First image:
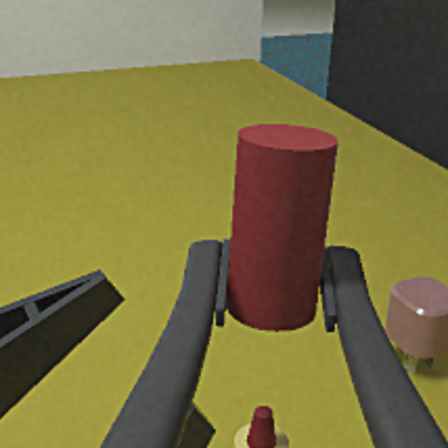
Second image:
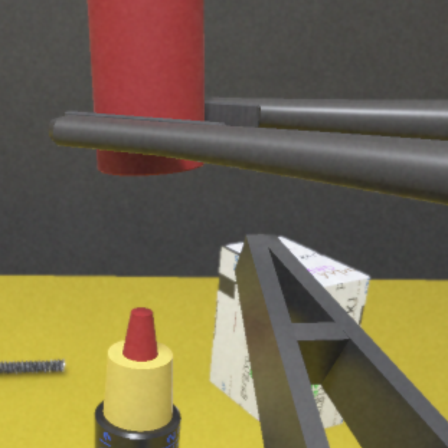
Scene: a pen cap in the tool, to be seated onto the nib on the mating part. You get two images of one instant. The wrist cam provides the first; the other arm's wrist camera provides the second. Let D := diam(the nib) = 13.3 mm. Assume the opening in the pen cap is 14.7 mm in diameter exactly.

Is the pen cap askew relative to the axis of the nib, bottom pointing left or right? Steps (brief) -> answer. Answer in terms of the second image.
Bottom at (150, 166)
20 mm back along its center line: (146, 36)
If it were straight, that would be at (156, 35)
The difference has a component of 10.0 px left
At about 6.57 px/mm, that's 10.0 / 6.57 = 1.5 mm
Its rear end leans asin(1.5 / 20) = 4° that way, so its bottom points right
So: right
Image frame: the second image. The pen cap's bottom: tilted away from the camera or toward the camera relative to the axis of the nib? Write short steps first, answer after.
If it were straight, the pen cap would be seen about 77° from end-on
It's seen about 81° from end-on
Its rear end leans 81 - 77 = 4° away from the camera, so its bottom points toward the camera
So: toward
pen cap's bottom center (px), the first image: (270, 309)
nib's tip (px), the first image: (263, 411)
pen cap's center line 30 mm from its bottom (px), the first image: (285, 158)
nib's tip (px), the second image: (141, 311)
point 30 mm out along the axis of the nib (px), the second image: (148, 143)
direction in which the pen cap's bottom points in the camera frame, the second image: [0.08, 0.93, 0.35]
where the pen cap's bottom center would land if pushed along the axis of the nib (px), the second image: (144, 312)
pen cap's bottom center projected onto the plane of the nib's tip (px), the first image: (263, 413)
